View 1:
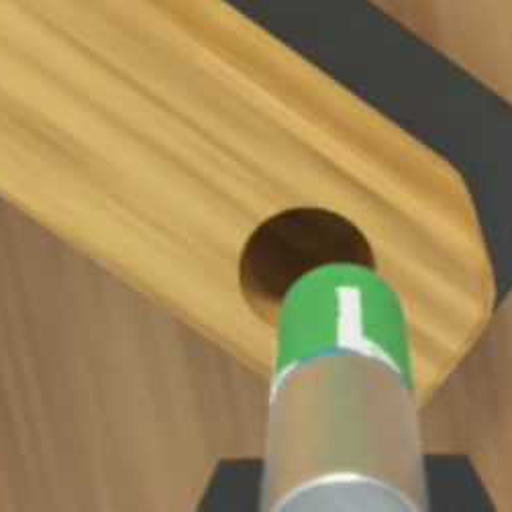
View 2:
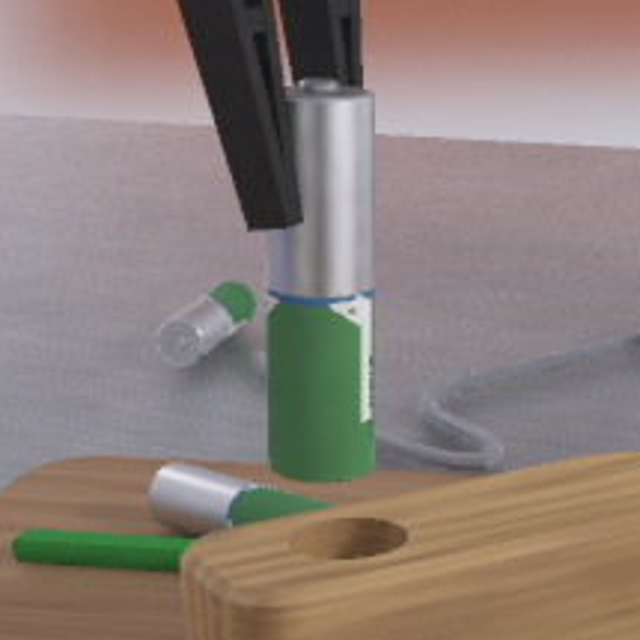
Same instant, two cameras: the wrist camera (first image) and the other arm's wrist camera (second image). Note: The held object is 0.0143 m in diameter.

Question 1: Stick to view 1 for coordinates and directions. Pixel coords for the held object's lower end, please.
(341, 323)

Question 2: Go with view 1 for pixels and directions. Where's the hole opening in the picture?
(307, 272)

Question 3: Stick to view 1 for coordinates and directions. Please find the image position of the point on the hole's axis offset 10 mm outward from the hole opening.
(306, 306)

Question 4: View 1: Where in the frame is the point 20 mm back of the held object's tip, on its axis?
(342, 399)

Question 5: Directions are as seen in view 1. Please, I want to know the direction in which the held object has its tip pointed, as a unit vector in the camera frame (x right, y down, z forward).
[0.00, -0.13, 0.99]

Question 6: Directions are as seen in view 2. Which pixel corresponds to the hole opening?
(348, 537)

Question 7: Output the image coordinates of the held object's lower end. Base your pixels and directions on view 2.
(321, 467)

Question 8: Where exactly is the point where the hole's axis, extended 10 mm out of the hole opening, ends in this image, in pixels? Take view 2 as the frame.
(345, 469)

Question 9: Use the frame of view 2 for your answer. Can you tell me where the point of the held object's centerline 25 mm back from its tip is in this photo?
(320, 286)

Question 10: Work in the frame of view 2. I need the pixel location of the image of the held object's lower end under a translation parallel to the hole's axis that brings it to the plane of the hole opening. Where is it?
(325, 546)

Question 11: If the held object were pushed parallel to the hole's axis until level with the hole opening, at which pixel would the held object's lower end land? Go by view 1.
(340, 283)

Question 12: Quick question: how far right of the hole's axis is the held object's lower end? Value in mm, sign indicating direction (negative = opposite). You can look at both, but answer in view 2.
-3

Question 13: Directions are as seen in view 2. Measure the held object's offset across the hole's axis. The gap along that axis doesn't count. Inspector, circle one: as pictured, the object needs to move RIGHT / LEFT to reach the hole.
Right

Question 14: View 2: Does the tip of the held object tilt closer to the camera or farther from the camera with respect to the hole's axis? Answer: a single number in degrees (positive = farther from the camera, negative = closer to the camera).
1.0

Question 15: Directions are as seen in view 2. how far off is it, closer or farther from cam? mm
closer, 3 mm

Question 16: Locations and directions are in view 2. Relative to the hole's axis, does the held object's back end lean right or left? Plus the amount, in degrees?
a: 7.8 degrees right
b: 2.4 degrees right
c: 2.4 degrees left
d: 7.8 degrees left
b

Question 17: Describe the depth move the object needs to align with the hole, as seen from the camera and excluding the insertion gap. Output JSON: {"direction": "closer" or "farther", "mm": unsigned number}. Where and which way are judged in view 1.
{"direction": "closer", "mm": 1}

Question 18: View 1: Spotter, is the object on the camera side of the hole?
No
